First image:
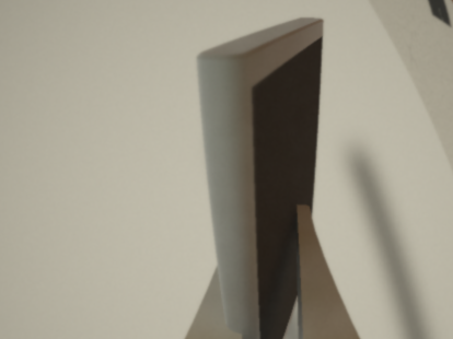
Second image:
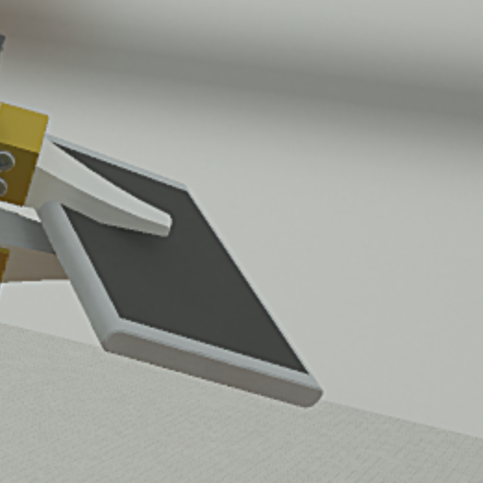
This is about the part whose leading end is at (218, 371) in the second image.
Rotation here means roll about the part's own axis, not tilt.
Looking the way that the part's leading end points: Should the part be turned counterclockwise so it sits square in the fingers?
No
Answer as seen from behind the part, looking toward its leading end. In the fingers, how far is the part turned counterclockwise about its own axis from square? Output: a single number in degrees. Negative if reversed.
+16
